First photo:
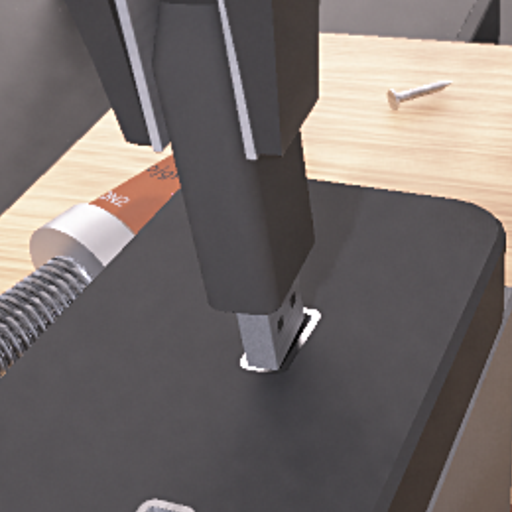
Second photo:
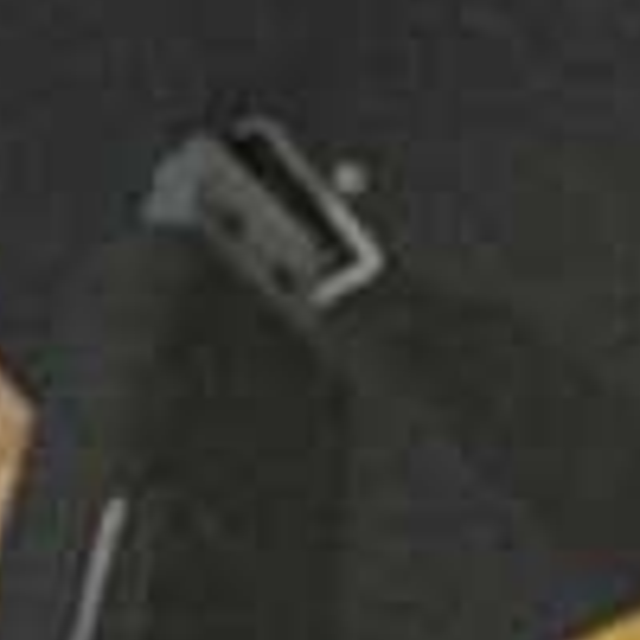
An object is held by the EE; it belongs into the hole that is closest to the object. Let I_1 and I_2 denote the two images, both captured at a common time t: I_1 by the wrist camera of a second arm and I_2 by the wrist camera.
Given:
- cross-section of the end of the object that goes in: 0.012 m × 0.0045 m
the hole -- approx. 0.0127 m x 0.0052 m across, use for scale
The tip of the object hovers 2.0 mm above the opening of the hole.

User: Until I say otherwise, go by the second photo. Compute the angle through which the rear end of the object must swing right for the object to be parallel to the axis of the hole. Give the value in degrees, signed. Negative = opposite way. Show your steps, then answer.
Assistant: Tip at (241, 207)
20 mm back along its center line: (198, 445)
If it were straight, that would be at (198, 445)
The difference has a component of 0.0 px right
At about 17.74 px/mm, that's 0.0 / 17.74 = 0.0 mm
Its rear end leans asin(0.0 / 20) = 0° that way
Answer: 0
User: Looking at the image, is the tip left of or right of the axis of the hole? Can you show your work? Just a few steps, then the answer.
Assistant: Tip at (241, 207), hole at (282, 212)
Gap along the axis ≈ 2.0 mm
Pushed straight in, it lands at (245, 187)
Its miss has a component of 40.8 px left
Scale that way ≈ 15.06 px/mm
Offset = 40.8 / 15.06 = 2.7 mm
Answer: Left
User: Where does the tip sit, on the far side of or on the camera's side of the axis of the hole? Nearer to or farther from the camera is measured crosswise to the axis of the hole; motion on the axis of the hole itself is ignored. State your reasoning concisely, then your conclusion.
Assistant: The second photo: tip at (241, 207), hole at (282, 212)
The first photo: tip at (277, 342), hole at (281, 338)
Let g be the gap along the axis, d the offset away from the second photo's camera, and s the offset to the right in the second photo
s ≈ -2.7 mm
In the second photo it looks 0.1 mm out along the axis: 0.64 g + 0.77 d + 0.01 s = 0.1
In the first photo it looks -0.7 mm across the axis (right is positive): 0.96 d - 0.29 s = -0.7
Solving: g = 2.1 mm, d = -1.5 mm
Answer: Camera's side
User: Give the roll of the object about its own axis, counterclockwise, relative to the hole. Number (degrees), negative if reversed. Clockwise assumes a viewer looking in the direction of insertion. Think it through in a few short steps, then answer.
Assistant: Across its tip, its midline runs from (181, 147) to (299, 267)
Matched to the hole, that would run from (188, 143) to (293, 270)
So it's rolled about 5° counterclockwise
Answer: 5
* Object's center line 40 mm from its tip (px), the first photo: (227, 70)
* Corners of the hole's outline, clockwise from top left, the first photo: (282, 309), (314, 315), (279, 369), (246, 363)
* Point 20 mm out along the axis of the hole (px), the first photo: (260, 221)
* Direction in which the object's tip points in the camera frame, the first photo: [0.03, 0.73, 0.68]
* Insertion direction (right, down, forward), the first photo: [0.03, 0.73, 0.68]
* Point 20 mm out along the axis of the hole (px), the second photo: (246, 446)
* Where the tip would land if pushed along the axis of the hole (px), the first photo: (278, 352)
